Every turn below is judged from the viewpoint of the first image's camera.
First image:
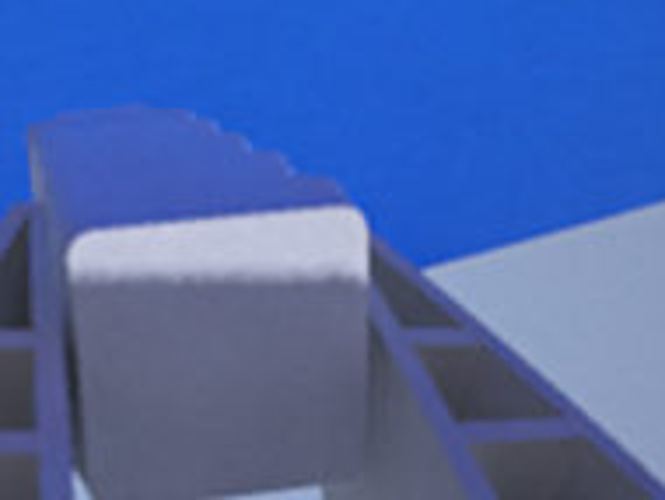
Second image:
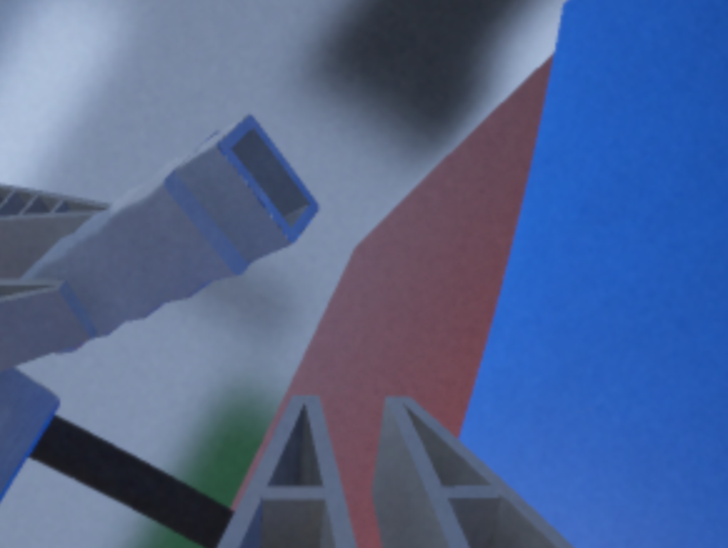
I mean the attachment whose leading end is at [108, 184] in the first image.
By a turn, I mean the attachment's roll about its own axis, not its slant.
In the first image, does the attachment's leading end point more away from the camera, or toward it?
away

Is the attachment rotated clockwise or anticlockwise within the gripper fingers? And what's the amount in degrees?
anticlockwise, 6°
